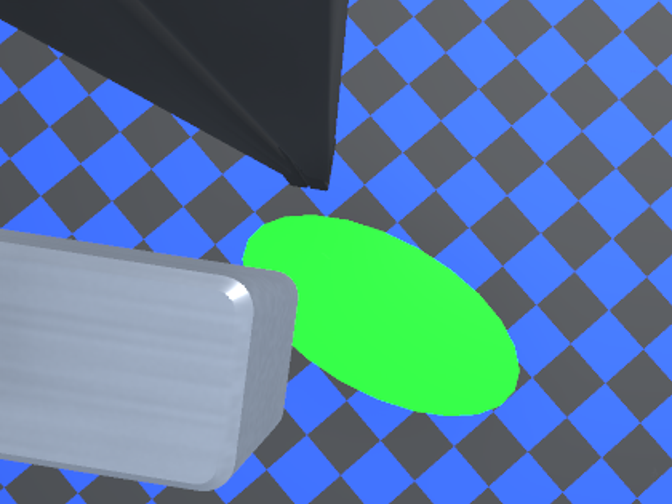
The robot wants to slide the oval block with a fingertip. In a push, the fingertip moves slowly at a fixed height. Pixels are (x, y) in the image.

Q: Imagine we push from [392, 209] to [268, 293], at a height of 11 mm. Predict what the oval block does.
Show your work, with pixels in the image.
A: In the image, it goes mostly left.
The center of mass is at [383, 316].
The push's line passes above the center of mass.
Pushing left, above the center of mass, turns it counterclockwise.
Answer: It slides, and turns counterclockwise by about 45° (seen from above).
